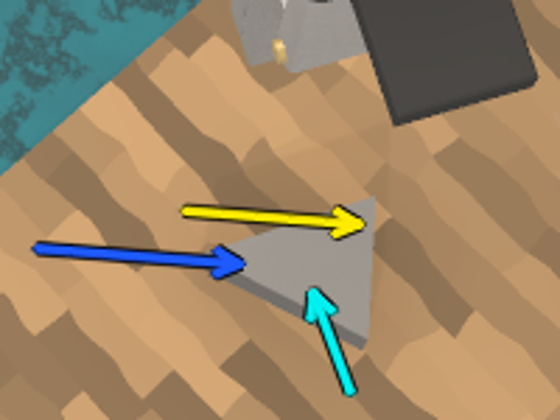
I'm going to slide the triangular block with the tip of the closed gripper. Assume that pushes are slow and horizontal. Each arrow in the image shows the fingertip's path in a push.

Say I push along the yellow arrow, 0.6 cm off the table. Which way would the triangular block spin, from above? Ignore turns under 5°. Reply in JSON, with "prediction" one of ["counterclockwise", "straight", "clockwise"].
{"prediction": "clockwise"}
